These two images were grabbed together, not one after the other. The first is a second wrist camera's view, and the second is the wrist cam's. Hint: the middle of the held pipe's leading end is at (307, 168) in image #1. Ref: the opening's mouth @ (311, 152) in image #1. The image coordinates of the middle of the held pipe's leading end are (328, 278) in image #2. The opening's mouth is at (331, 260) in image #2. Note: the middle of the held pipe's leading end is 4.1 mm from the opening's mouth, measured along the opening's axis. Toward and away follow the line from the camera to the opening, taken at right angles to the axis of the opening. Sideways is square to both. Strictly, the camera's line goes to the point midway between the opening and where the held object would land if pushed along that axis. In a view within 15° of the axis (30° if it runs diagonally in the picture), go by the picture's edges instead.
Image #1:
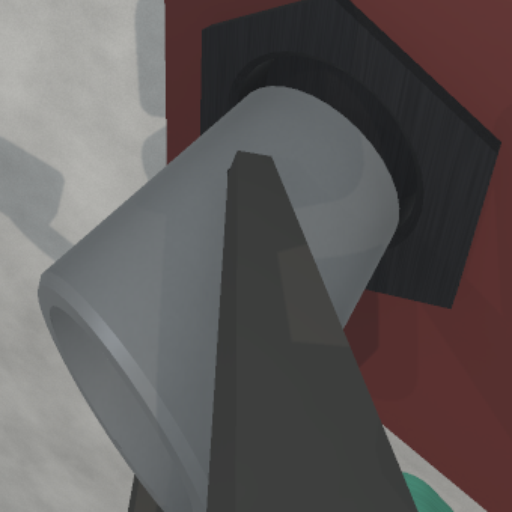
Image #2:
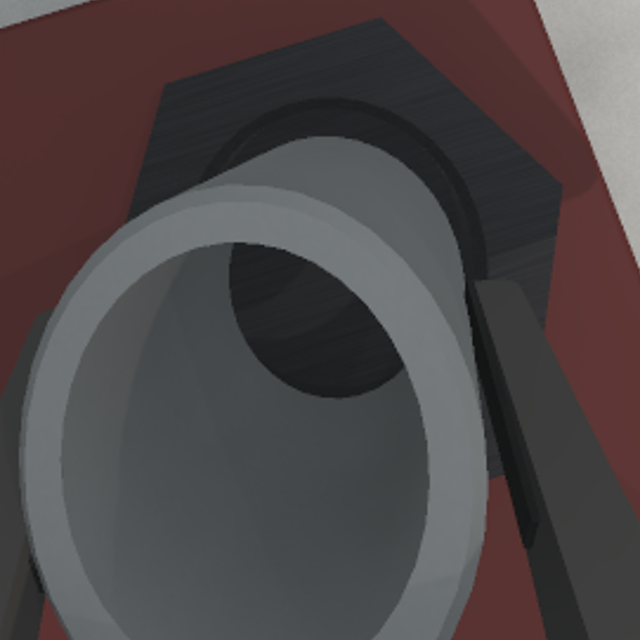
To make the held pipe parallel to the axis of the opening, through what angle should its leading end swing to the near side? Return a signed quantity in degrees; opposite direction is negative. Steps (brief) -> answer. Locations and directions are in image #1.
If it were straight, the held pipe would be seen about 48° from end-on
It's seen about 54° from end-on
Its tail end leans 54 - 48 = 6° to the far side, so its leading end points to the near side
So: -6
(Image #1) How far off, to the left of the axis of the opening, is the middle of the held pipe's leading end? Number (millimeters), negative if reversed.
-1.5
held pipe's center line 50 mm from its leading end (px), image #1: (121, 395)
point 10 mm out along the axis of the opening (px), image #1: (287, 178)
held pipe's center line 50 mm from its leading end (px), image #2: (242, 442)
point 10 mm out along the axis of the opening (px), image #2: (328, 277)
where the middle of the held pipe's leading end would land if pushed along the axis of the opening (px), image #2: (329, 270)
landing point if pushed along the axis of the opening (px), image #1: (316, 157)
